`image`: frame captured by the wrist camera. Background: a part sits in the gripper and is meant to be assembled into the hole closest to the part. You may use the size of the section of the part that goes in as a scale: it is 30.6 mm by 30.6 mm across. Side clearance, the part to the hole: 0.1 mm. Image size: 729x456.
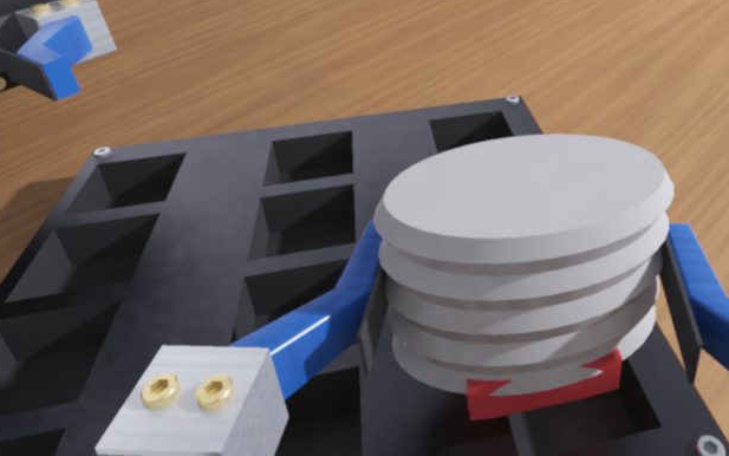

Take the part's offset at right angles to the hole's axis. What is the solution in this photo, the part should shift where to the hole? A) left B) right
B

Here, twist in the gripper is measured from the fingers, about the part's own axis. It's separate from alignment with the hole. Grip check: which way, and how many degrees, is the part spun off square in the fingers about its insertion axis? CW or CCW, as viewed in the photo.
CCW 15°
